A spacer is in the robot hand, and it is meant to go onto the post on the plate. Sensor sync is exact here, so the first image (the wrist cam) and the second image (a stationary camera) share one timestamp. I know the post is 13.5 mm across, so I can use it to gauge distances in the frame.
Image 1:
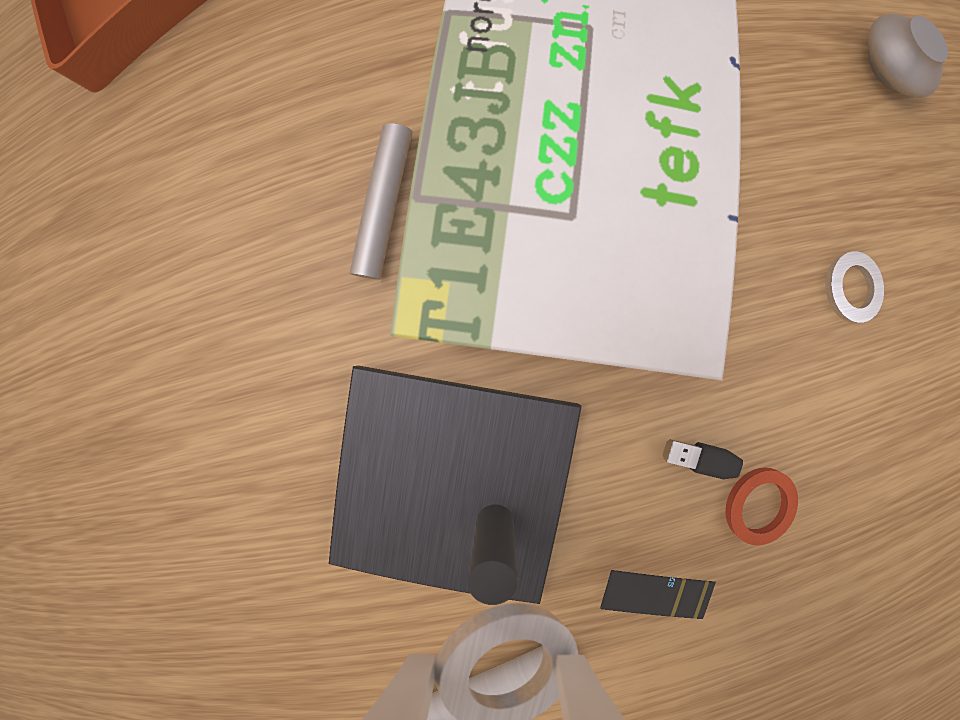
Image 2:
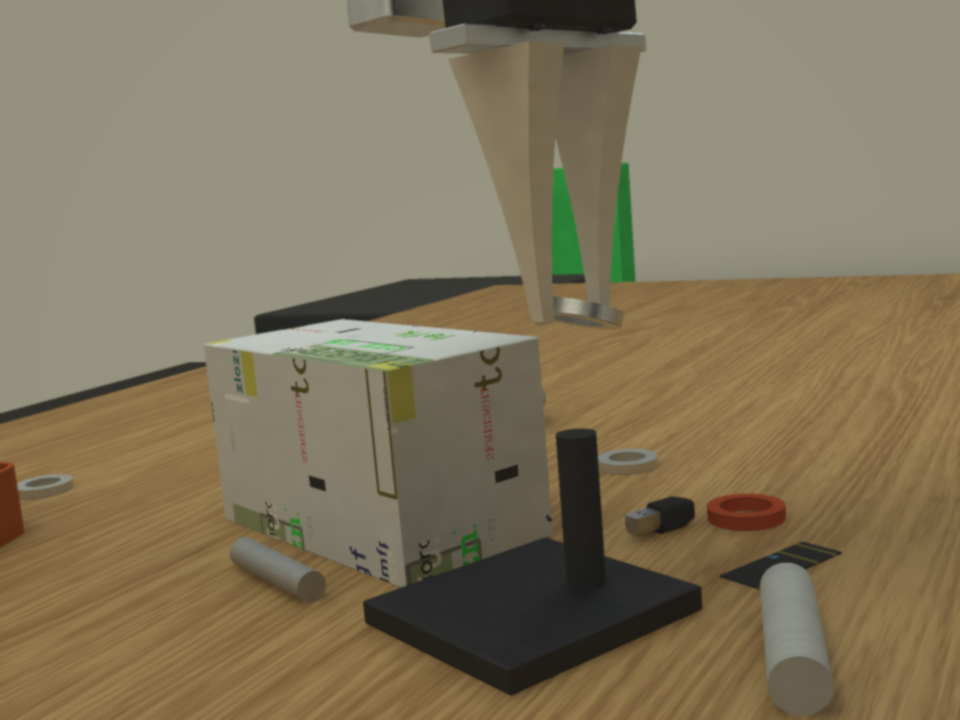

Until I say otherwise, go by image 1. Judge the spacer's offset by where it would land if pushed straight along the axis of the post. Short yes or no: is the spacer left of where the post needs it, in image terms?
No
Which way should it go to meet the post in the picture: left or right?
Left
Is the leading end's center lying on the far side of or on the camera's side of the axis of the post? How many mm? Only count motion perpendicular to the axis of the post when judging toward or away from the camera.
far side, 1.2 mm
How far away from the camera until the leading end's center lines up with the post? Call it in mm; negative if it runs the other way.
-1.2
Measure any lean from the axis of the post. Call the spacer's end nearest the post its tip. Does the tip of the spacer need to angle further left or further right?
Further right
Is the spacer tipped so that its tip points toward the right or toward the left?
Its tip points toward the left.
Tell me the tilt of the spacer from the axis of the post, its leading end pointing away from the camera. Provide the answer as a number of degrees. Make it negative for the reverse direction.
-2
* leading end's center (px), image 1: (503, 662)
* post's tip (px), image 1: (492, 583)
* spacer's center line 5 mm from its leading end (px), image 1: (511, 675)
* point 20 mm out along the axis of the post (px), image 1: (490, 619)
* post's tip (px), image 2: (575, 433)
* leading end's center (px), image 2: (577, 320)
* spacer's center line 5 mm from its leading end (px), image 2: (579, 305)
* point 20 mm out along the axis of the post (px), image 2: (571, 373)
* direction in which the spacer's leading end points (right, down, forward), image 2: [-0.18, 0.98, -0.06]
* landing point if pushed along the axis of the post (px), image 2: (584, 431)
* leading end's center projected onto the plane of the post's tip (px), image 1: (503, 587)
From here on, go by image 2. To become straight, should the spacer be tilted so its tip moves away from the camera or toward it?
It should be tilted so its tip moves away from the camera.
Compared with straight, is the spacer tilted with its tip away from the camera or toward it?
It's tilted with its tip toward the camera.
